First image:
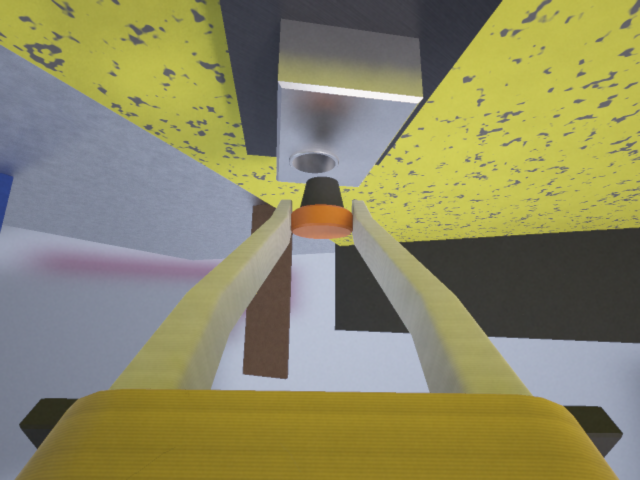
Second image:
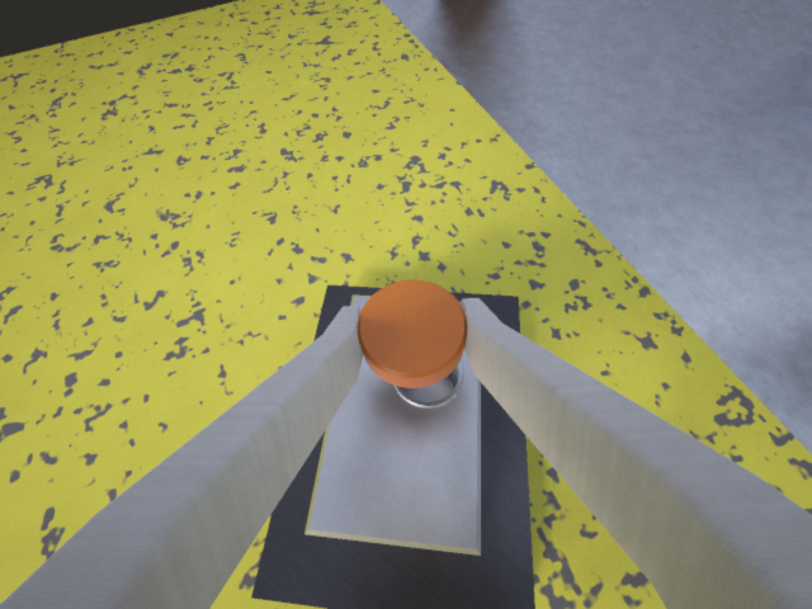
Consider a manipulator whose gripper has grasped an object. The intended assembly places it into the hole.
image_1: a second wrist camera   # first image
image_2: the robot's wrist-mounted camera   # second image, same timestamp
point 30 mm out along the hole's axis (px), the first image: (312, 218)
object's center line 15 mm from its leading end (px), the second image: (413, 341)
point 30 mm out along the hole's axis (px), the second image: (427, 334)
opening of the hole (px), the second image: (427, 370)
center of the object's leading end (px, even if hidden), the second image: (414, 360)
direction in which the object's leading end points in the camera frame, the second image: [0.04, 0.51, 0.86]
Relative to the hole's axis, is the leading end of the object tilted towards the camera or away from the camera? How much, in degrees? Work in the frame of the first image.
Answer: 0°
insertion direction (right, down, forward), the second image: [0.04, 0.51, 0.86]
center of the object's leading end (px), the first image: (322, 183)
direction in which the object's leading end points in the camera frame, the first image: [0.01, -0.98, 0.21]
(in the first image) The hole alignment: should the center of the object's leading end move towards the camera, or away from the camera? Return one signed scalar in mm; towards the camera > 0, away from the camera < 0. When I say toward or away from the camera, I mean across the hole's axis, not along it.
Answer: 0
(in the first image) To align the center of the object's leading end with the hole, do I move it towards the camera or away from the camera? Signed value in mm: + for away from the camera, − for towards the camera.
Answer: 0
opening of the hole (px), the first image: (313, 164)
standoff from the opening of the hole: 11 mm
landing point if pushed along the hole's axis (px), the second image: (415, 371)
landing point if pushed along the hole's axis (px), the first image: (322, 164)
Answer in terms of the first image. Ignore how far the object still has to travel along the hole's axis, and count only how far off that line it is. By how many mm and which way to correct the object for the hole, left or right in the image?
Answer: 5 mm left
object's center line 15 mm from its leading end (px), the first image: (321, 210)
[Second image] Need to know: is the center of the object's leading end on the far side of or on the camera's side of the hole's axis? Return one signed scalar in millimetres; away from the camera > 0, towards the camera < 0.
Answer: 0
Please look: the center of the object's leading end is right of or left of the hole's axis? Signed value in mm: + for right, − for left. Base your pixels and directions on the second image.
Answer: -5
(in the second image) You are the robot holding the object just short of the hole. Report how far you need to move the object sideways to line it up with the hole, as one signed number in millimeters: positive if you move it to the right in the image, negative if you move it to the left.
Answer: +5 mm
